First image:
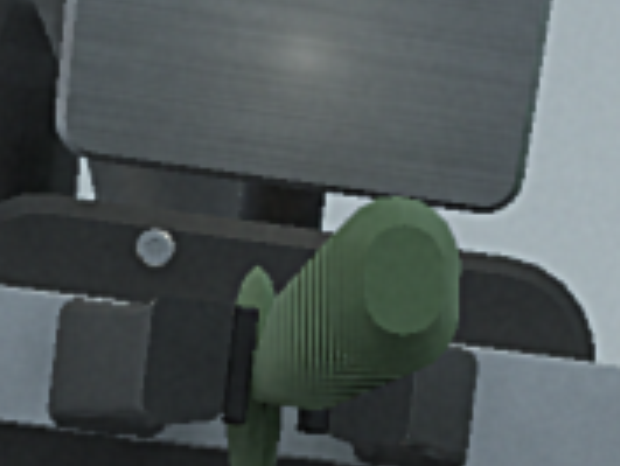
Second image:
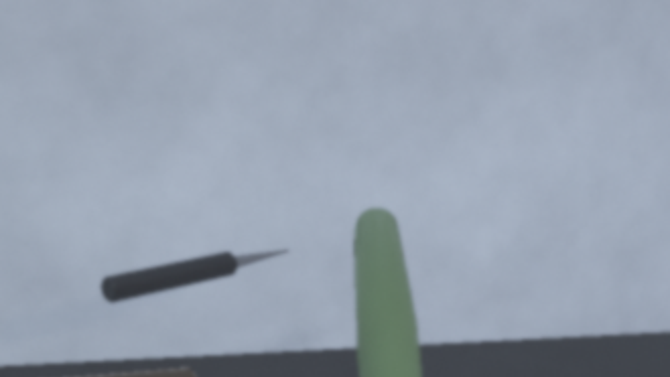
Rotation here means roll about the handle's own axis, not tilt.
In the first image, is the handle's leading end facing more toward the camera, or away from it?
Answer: Toward
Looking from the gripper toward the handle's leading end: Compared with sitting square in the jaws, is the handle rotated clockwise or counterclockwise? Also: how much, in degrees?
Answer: Clockwise, 6°
